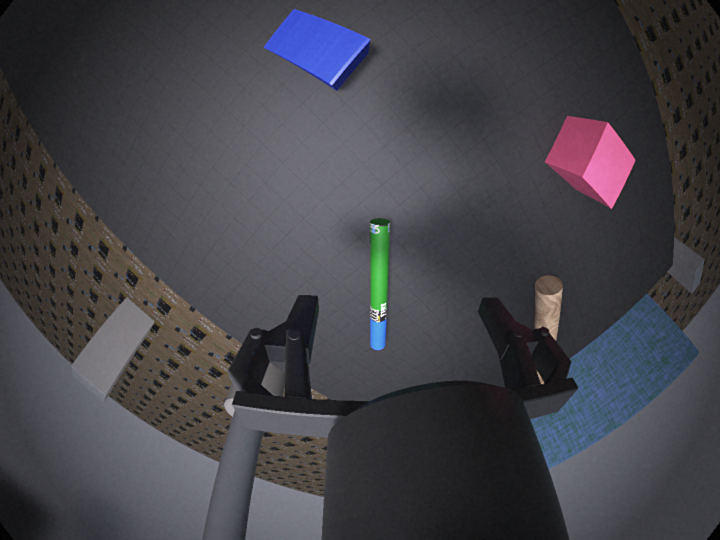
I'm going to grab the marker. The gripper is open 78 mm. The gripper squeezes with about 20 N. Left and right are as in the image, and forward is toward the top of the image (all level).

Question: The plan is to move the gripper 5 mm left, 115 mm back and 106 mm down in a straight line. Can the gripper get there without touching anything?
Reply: Yes.
